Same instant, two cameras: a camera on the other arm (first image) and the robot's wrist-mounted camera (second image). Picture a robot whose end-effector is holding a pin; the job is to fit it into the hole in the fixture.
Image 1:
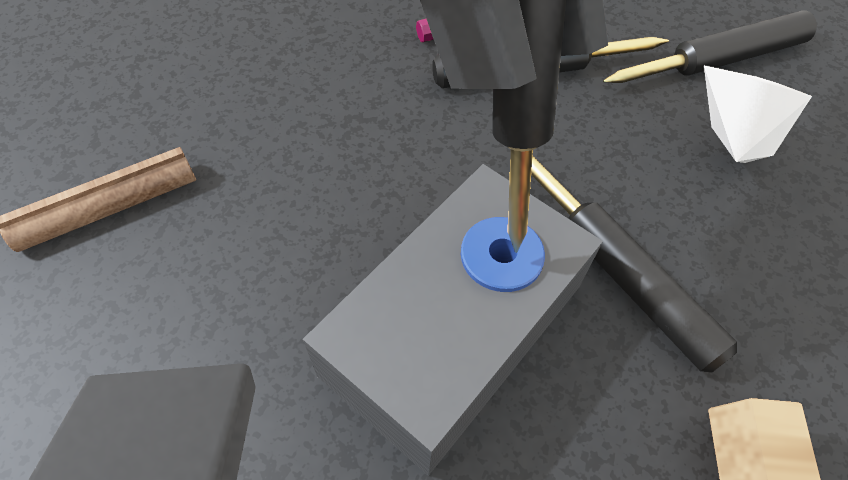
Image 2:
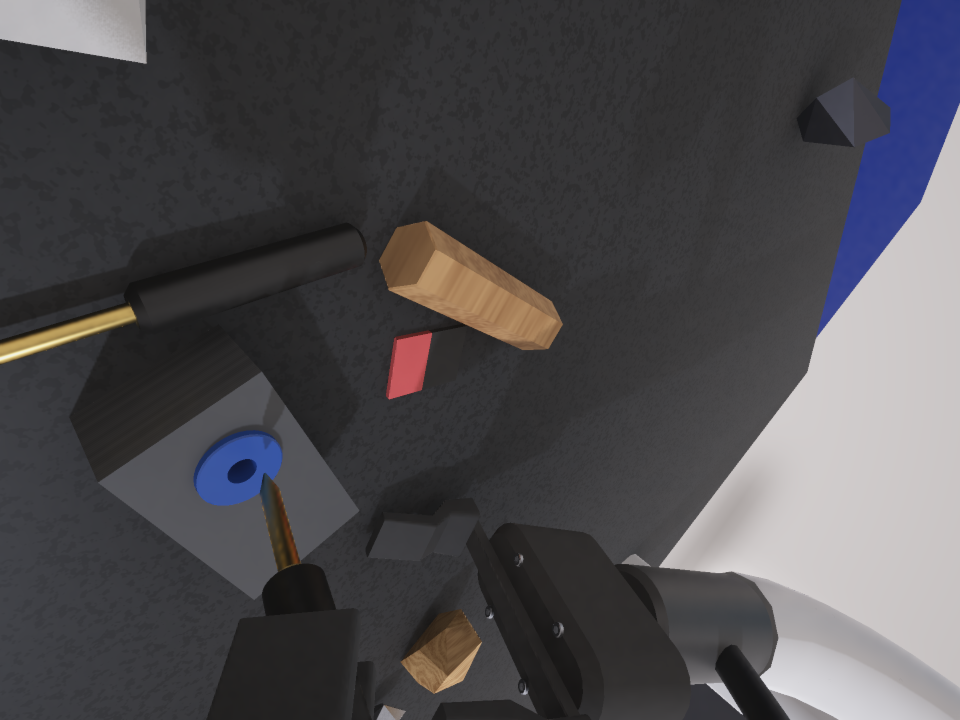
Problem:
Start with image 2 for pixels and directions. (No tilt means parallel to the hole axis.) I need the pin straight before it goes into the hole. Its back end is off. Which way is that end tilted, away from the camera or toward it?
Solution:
Toward the camera.
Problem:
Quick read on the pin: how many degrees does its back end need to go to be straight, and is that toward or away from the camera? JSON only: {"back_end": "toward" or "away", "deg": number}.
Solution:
{"back_end": "away", "deg": 7}
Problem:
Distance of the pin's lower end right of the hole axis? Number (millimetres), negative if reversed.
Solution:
3.7
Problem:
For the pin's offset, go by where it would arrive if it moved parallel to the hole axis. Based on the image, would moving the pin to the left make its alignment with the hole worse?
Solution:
No
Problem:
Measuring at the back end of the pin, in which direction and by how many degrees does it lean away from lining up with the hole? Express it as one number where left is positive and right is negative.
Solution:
+13°
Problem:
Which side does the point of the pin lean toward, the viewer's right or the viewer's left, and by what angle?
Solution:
The viewer's right, 13°
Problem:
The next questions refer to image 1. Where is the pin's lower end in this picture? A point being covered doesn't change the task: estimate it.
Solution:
(516,251)
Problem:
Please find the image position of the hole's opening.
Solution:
(503,250)
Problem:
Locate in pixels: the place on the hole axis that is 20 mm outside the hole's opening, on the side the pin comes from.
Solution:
(515,203)
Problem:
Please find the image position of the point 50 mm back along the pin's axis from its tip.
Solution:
(526,57)
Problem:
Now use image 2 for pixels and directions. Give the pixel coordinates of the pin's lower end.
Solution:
(264,473)
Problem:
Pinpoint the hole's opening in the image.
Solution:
(242,471)
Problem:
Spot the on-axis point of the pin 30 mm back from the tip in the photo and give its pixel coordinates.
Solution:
(290,570)
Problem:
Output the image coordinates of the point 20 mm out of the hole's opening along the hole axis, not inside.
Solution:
(279,524)
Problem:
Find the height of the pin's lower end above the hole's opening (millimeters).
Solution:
4.4 mm
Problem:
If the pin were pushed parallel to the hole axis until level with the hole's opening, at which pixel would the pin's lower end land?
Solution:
(256,463)
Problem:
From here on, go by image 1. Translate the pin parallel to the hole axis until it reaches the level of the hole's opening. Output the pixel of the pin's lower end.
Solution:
(513,261)
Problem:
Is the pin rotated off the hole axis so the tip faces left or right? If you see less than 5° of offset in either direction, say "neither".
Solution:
right
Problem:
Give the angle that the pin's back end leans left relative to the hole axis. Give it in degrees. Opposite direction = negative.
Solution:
9
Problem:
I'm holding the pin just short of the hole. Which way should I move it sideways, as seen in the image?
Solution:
Left.
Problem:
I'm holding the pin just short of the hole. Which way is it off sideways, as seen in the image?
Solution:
Right.
